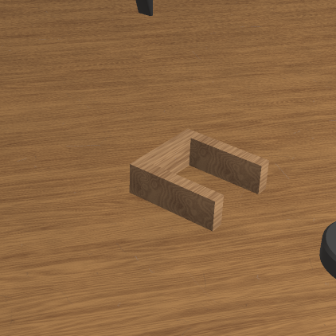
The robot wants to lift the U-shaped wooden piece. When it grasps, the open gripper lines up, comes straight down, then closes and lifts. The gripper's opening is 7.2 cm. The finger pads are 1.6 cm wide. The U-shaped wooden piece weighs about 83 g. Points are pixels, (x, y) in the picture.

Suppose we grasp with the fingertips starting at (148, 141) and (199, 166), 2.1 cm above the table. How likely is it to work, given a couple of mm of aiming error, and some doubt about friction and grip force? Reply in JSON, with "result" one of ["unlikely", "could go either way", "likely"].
{"result": "likely"}
